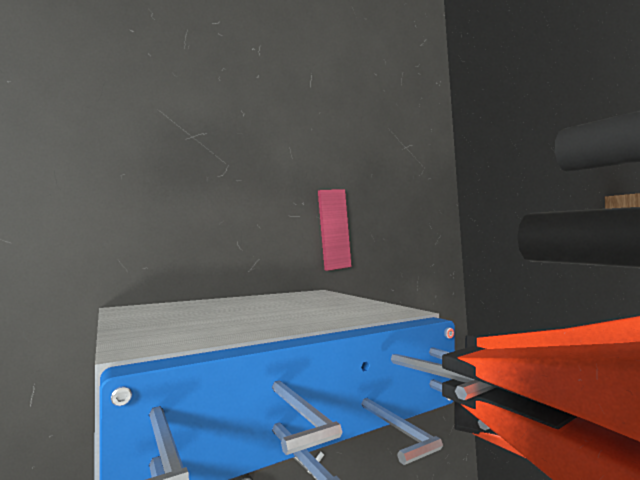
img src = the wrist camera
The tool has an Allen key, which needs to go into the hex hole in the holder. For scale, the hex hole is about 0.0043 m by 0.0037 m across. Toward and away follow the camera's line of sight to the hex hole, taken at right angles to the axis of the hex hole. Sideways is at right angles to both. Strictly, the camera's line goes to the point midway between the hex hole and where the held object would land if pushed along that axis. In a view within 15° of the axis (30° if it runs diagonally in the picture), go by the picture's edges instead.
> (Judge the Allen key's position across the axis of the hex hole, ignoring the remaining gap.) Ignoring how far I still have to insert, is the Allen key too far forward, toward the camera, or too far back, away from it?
It's too far back.
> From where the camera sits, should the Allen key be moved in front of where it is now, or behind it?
in front
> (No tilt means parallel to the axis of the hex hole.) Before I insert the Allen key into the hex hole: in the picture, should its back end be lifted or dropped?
Dropped
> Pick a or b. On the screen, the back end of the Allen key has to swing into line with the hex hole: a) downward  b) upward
a
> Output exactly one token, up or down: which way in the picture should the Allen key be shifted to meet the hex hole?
down
